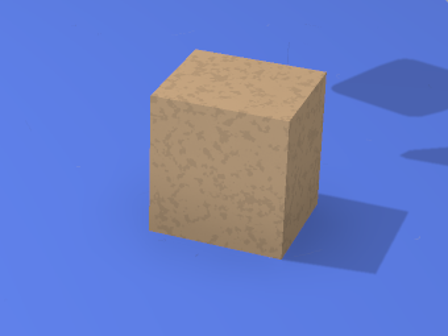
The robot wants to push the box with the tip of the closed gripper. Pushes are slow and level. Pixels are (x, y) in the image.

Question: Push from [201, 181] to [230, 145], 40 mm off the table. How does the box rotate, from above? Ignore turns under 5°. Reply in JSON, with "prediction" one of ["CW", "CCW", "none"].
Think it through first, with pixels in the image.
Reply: In the image, it goes mostly up.
The center of mass is at [237, 151]. Projected to the push's height, it's at [237, 139].
The push's line passes through the center of mass.
Pushing up, through the center of mass, slides it with almost no turn.
Answer: {"prediction": "none"}
